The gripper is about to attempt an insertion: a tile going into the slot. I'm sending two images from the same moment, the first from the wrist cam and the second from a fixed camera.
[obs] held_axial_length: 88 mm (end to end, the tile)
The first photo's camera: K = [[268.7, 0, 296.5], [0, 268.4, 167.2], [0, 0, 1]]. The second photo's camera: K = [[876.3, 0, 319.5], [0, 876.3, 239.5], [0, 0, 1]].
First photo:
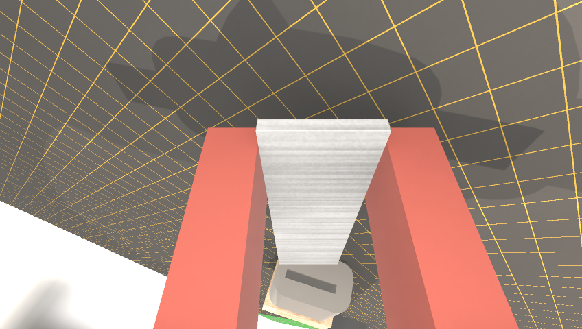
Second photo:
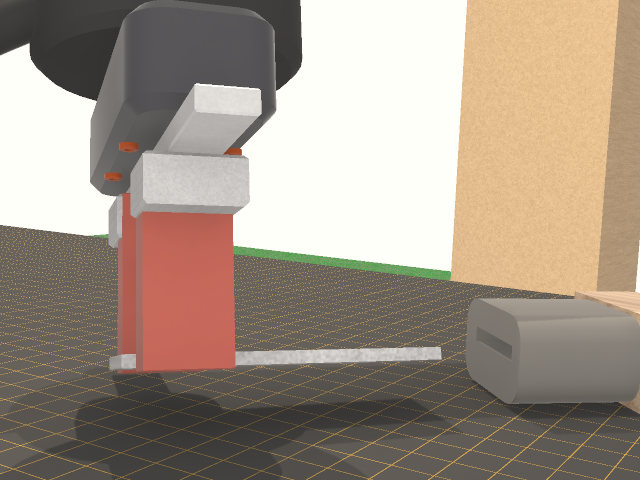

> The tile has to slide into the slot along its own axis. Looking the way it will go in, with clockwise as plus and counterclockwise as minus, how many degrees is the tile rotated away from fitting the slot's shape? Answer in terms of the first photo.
-15°

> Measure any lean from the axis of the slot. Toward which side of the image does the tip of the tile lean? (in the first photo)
Right

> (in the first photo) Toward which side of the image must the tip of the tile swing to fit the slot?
Left

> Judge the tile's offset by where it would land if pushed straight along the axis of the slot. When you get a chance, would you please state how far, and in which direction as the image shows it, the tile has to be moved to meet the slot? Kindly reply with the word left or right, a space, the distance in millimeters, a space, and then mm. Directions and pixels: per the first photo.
right 6.0 mm

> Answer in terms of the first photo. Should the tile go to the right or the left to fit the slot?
It should go to the right.

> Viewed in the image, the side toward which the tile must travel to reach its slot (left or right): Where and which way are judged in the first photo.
Right

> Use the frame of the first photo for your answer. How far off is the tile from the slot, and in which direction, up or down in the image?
3.7 mm up

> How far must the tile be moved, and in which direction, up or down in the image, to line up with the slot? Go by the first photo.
3.7 mm down

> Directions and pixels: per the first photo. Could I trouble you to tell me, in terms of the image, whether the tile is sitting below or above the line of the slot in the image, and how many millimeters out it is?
Above, 3.7 mm
